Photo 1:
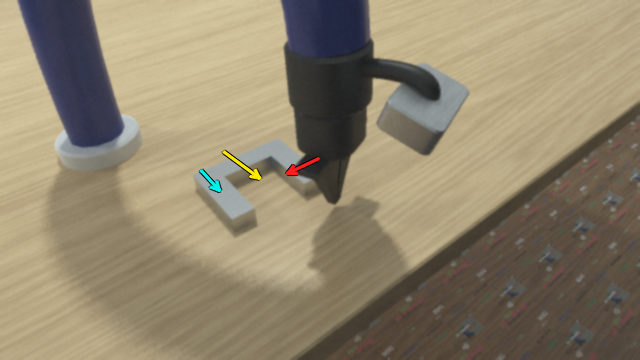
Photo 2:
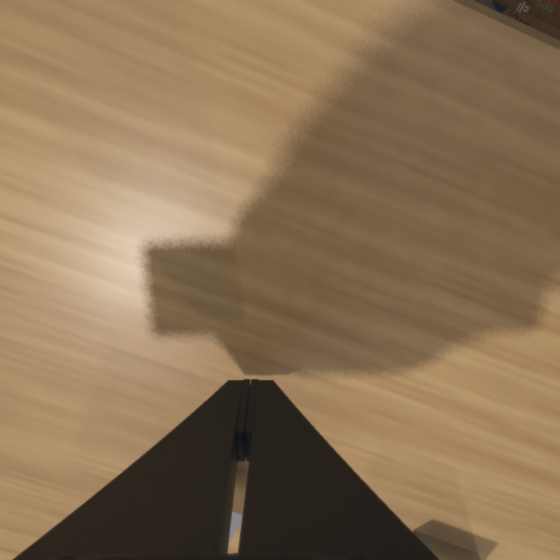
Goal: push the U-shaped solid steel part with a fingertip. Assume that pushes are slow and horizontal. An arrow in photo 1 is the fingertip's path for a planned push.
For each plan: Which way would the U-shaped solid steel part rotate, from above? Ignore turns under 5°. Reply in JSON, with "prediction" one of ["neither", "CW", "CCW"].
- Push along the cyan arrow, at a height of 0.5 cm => {"prediction": "CCW"}
